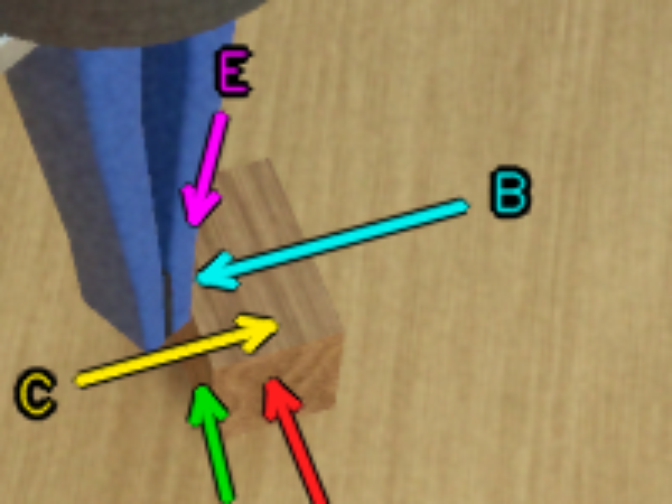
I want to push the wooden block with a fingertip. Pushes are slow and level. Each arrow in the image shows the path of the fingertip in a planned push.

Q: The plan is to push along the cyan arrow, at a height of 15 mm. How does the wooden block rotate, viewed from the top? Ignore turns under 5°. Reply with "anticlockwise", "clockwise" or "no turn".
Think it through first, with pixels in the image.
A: The push goes from (462, 205) to (203, 277).
In the image, it goes mostly left.
The center of mass is at (241, 301). Projected to the push's height, it's at (241, 306).
The push's line passes above the center of mass.
Pushing left, above the center of mass, turns it counterclockwise.
Answer: anticlockwise
